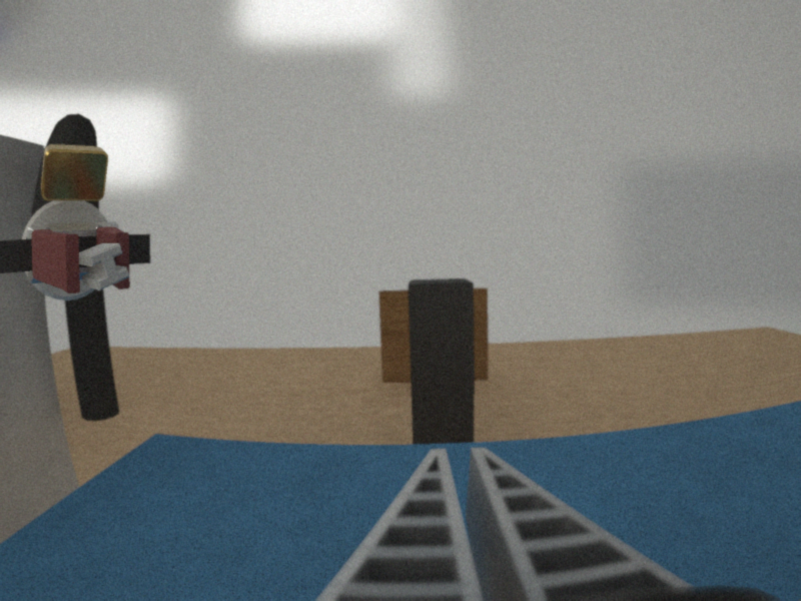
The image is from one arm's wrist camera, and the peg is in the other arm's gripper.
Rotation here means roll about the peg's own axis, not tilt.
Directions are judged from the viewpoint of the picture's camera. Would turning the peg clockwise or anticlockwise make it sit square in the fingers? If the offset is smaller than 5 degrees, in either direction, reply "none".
Clockwise
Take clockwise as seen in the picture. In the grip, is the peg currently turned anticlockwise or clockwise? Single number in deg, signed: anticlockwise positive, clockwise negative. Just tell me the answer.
+17
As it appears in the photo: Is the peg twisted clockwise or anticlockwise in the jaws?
Anticlockwise
